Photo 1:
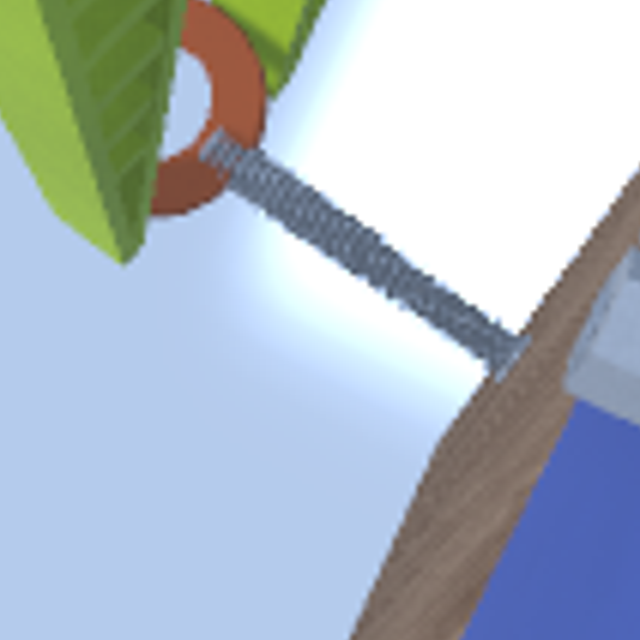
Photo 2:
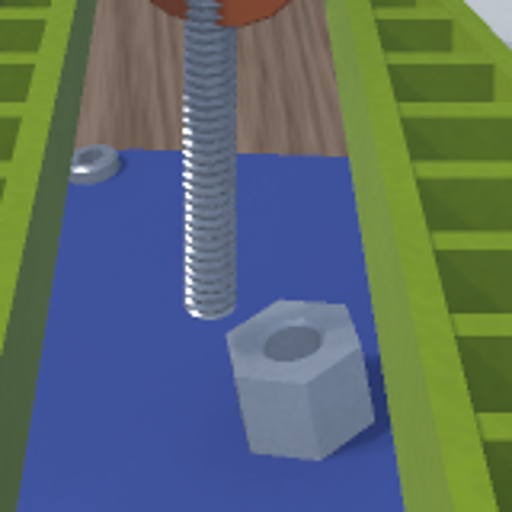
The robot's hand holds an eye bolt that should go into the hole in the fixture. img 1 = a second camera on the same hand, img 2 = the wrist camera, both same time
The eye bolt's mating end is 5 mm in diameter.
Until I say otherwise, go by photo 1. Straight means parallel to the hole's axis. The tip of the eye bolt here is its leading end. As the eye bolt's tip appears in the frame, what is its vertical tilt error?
Tip tilted down

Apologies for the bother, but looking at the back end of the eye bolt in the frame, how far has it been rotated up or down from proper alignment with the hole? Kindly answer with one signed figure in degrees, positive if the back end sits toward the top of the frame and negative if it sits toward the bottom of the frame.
+9.5°

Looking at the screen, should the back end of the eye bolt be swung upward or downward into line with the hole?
downward

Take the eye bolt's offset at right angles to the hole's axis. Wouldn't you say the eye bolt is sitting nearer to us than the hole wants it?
Yes

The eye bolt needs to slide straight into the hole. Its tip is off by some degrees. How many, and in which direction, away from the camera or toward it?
4.1 degrees, toward the camera.

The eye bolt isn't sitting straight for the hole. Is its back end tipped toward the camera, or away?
Away

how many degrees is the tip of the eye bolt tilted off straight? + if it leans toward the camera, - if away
+4.1°

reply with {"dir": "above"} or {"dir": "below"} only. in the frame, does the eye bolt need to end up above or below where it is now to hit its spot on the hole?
{"dir": "above"}

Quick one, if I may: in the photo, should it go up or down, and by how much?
Up, 6.3 mm
